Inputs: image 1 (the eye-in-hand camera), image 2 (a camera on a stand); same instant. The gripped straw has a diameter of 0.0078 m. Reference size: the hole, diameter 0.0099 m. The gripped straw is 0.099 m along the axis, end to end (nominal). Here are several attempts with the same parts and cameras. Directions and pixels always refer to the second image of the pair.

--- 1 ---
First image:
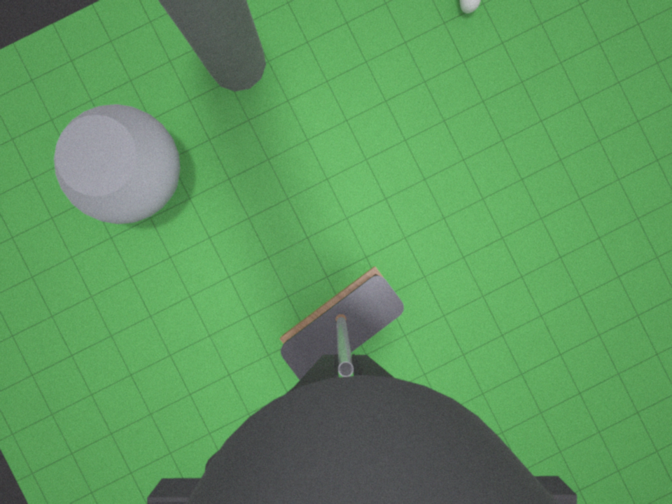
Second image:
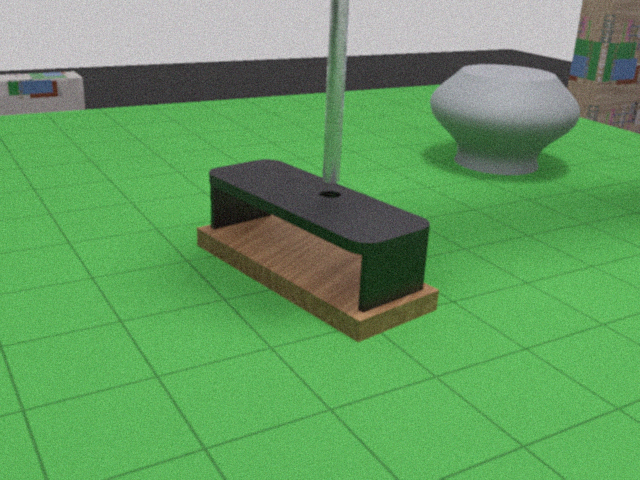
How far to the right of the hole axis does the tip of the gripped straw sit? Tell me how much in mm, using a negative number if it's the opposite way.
0.0
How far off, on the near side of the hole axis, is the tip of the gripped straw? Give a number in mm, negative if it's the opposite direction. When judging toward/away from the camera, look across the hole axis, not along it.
0.0
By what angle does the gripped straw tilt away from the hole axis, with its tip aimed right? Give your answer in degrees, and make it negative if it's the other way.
0
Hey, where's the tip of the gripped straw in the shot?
(331, 180)
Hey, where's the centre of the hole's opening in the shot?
(330, 194)
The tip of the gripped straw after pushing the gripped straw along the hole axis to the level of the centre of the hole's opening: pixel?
(330, 194)

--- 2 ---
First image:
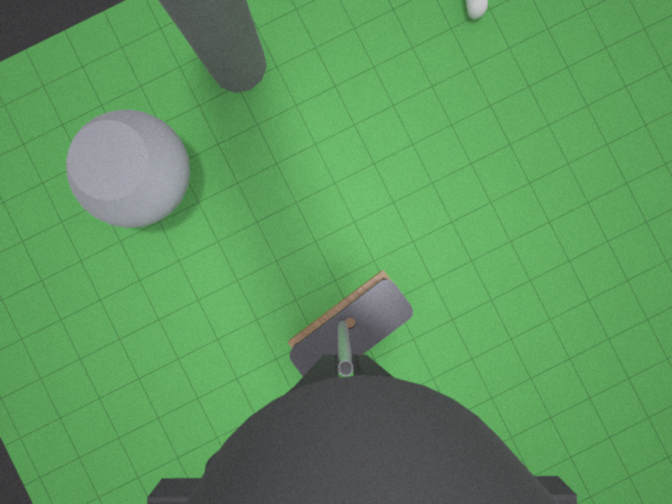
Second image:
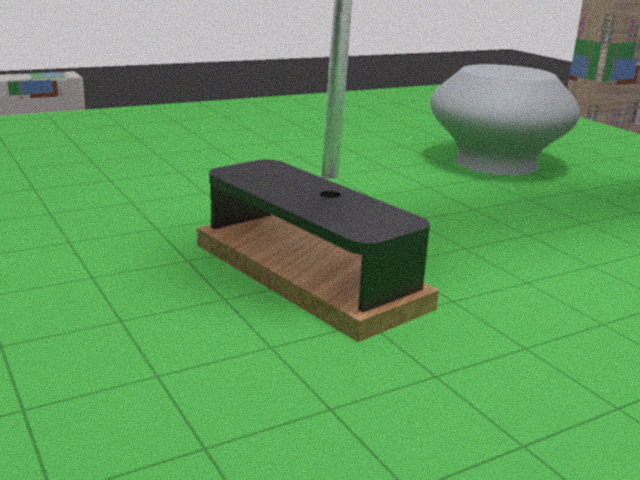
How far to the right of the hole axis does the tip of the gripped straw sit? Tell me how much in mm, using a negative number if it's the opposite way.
-0.6
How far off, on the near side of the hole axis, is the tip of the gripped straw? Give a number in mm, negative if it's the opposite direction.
-6.6
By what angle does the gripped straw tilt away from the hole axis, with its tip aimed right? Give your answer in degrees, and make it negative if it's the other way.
-2
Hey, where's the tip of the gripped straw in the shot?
(329, 176)
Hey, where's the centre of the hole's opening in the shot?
(330, 194)
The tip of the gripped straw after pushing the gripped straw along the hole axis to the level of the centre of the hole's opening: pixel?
(329, 189)

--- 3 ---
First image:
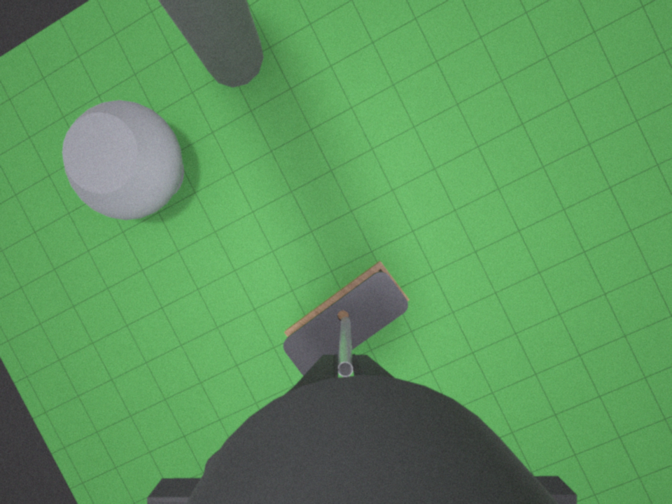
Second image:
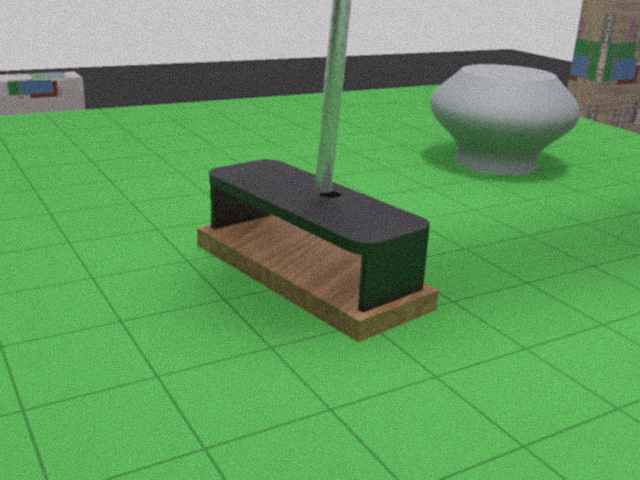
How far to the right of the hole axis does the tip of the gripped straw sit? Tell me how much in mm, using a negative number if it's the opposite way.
-3.3
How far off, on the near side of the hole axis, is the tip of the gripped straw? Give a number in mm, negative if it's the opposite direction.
2.6
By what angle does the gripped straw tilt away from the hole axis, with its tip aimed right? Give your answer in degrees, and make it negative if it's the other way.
-3
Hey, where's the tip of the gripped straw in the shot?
(323, 189)
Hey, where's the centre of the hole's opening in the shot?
(330, 194)
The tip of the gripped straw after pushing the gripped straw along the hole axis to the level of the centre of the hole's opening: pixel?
(322, 195)

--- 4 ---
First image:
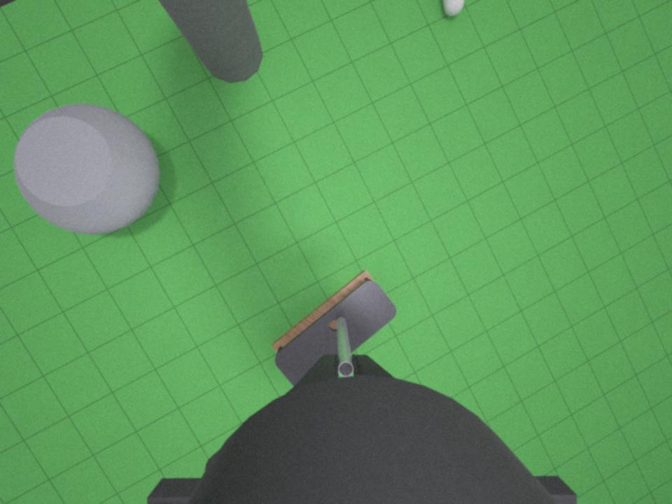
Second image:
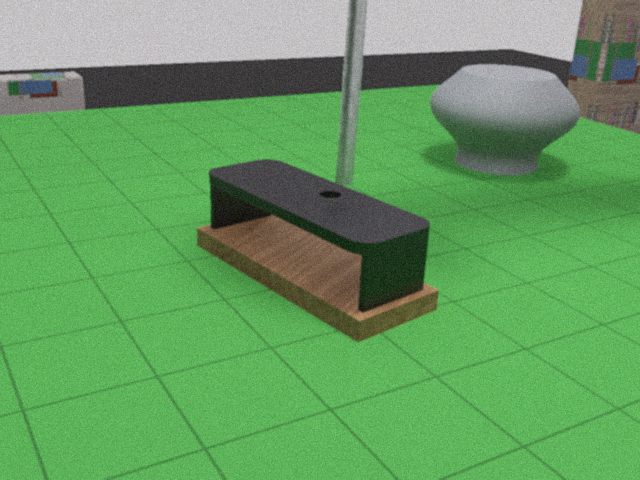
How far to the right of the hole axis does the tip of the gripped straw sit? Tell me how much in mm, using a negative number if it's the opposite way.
5.8
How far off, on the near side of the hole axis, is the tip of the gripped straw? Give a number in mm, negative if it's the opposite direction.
4.3
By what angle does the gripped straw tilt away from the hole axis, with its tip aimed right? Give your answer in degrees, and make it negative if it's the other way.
-1
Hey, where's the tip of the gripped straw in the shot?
(344, 183)
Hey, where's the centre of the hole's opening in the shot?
(330, 194)
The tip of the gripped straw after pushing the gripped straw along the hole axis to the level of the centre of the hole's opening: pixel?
(343, 198)
